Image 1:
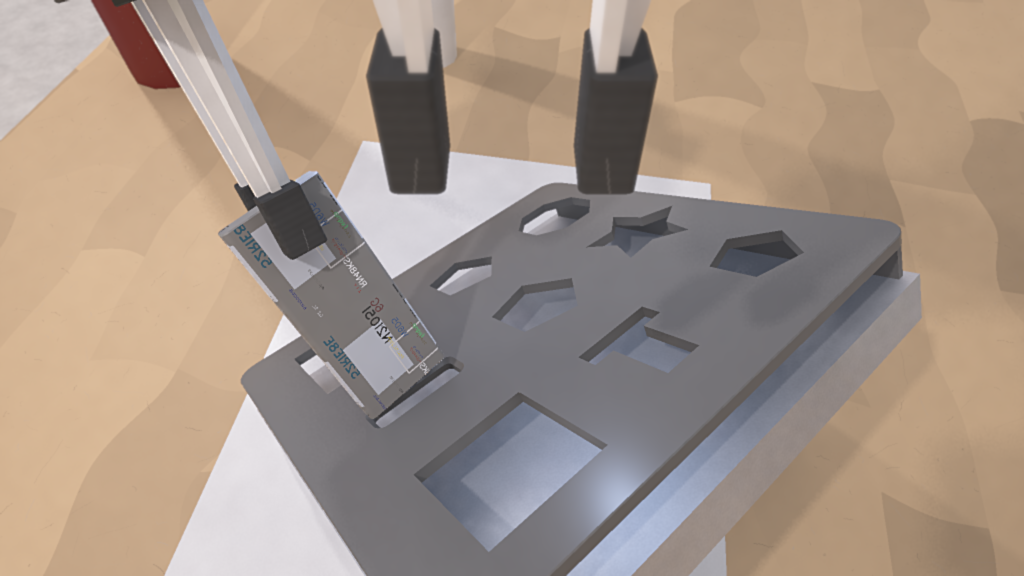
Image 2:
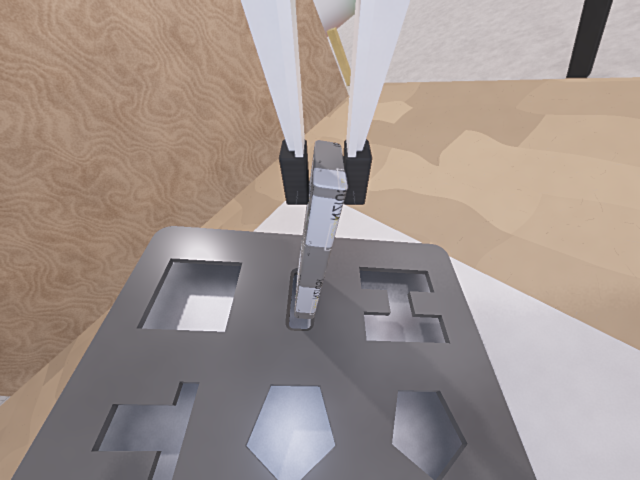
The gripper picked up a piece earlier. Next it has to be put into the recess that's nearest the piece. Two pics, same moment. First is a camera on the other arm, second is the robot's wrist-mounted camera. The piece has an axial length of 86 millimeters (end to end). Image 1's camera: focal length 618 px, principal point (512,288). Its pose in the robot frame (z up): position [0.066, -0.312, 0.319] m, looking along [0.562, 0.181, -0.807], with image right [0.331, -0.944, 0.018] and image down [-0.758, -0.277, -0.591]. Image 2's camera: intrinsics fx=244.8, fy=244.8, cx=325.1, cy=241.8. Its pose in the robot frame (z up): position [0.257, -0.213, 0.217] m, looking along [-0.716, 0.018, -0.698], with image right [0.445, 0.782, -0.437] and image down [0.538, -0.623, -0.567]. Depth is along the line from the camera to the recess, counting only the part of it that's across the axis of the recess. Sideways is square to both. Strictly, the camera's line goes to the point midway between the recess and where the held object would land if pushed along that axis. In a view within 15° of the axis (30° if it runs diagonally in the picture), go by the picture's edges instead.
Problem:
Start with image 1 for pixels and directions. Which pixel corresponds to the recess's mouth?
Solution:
(415,390)
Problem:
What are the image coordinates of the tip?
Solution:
(405,383)
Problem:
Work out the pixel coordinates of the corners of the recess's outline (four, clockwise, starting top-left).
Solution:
(368,413), (446,358), (461,367), (381,426)
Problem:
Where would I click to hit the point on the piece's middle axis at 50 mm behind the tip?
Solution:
(331,285)
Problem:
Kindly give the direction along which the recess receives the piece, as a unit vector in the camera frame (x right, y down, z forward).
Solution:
[0.33, 0.83, 0.45]
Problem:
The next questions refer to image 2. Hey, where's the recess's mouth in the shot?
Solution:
(301,296)
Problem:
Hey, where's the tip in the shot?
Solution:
(305,291)
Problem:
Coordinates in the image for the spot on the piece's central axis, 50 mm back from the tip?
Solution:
(316,231)
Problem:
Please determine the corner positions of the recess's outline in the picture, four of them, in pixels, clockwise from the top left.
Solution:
(293,270), (312,271), (310,327), (288,327)
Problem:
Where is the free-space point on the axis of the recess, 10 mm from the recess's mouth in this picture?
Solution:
(302,289)
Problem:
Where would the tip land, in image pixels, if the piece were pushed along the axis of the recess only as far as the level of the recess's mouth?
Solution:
(305,294)
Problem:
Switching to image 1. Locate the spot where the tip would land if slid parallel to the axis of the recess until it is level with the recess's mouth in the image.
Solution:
(409,391)
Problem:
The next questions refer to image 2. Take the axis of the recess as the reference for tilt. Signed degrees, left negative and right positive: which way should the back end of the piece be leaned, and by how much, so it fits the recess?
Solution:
-3°
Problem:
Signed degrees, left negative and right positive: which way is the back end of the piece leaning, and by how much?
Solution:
+3°
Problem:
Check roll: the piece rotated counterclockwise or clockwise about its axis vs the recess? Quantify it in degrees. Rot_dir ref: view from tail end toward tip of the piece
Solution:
0°
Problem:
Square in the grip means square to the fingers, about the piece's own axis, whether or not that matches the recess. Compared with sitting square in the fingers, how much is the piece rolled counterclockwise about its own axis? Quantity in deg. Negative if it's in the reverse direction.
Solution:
1
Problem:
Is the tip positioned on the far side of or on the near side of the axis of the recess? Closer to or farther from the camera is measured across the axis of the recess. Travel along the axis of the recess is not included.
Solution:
far side
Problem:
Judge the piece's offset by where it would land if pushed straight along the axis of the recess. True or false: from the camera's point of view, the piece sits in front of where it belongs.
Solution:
False
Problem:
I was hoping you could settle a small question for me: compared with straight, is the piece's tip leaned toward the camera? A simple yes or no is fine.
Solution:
Yes
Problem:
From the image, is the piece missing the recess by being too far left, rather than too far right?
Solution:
No
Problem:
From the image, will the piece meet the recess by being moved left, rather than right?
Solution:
Yes
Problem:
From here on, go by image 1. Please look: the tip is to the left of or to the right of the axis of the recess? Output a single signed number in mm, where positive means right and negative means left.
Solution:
-2.2
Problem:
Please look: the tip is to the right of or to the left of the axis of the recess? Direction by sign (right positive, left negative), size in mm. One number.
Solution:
-2.2
